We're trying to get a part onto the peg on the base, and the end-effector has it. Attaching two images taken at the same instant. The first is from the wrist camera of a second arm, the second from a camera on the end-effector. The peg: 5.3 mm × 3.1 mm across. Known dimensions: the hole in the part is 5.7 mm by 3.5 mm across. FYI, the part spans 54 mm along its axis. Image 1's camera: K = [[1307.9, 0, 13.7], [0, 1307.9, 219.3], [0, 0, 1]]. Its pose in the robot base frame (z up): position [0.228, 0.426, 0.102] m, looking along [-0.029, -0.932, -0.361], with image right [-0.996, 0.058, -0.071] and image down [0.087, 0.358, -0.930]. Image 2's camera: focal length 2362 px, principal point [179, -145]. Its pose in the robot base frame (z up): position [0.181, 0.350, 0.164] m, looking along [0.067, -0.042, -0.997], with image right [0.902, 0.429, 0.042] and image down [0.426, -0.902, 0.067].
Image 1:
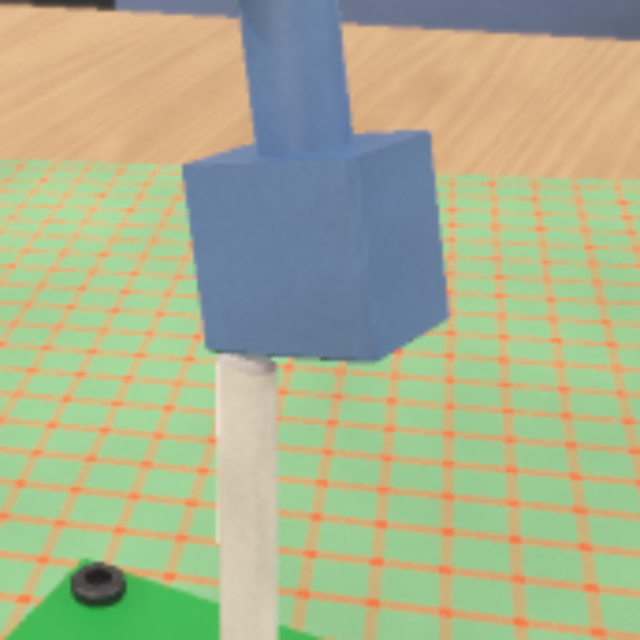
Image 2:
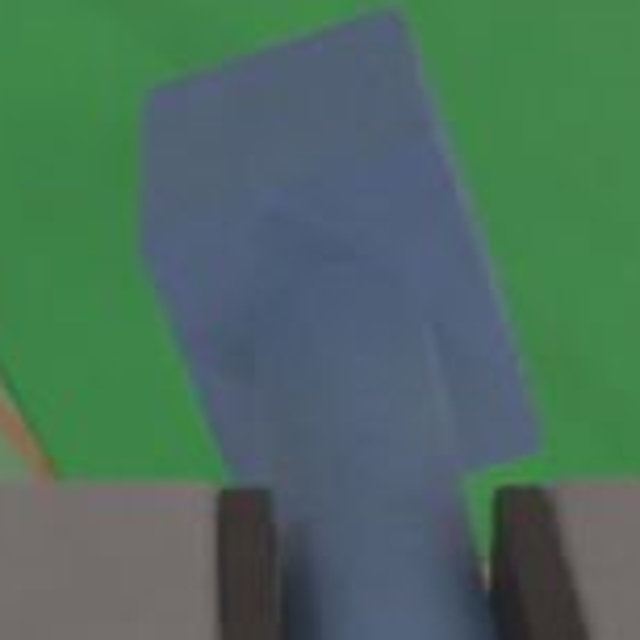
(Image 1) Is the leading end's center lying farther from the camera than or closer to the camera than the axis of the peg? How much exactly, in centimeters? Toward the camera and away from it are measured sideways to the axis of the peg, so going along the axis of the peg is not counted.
Closer, 0.3 cm

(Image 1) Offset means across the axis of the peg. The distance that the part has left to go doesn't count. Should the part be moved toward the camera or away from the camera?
away from the camera

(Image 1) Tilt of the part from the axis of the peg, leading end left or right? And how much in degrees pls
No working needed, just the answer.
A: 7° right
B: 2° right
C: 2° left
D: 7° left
A

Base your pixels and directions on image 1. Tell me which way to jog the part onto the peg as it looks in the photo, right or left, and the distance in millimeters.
Left, 6 millimeters

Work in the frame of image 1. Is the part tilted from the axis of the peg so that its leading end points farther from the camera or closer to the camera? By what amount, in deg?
Closer, 12°

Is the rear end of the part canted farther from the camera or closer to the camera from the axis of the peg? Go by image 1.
Farther

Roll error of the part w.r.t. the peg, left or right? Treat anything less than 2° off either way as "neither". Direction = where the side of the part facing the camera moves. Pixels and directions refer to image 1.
Left
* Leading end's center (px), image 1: [327, 335]
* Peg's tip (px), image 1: [246, 355]
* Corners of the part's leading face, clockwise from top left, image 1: [201, 352], [285, 311], [454, 318], [377, 365]
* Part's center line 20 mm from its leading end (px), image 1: [297, 84]
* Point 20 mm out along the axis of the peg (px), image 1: [244, 124]
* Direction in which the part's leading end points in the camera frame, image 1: [0.15, 0.98, 0.14]
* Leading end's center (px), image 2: [319, 185]
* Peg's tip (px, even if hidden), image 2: [376, 296]
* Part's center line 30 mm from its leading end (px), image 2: [372, 553]
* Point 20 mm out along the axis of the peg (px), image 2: [438, 422]
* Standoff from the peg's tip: 0.3 cm
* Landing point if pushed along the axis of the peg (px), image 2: [312, 171]
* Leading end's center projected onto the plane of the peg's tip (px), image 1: [326, 373]

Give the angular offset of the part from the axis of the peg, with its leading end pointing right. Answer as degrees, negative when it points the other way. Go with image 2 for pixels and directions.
2

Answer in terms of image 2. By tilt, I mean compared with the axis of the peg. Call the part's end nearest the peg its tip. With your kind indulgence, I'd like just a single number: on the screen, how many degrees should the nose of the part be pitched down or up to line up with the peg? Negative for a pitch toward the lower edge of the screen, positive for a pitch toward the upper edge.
-13°
